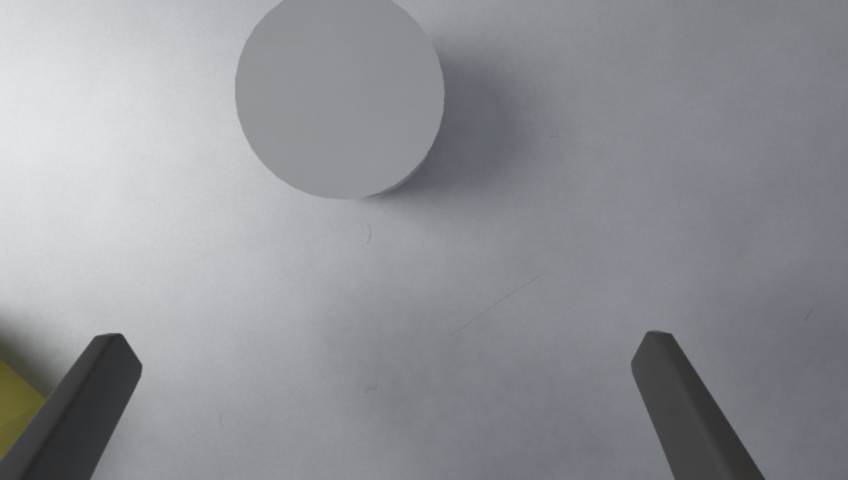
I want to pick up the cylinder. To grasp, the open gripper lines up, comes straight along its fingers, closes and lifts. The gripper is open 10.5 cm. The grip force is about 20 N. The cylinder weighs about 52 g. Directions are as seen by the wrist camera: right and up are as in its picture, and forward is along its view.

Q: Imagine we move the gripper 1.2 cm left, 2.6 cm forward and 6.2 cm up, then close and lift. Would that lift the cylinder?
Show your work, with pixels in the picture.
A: Open fingertips: (148, 87) and (547, 91)
Their height above the table: 1.4 cm
Way in: clear.
The fingers overlap it by 3.0 cm from their tips.
Width at the pads: 4.5 cm
Once gripped, the pads press on it head-on.
Weight: about 52 g
Center of mass: (350, 108)
The pads can hold that.
Answer: Yes

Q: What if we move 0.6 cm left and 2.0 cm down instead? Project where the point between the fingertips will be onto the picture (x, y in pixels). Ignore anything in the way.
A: (361, 445)

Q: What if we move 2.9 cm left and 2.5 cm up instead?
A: (249, 230)
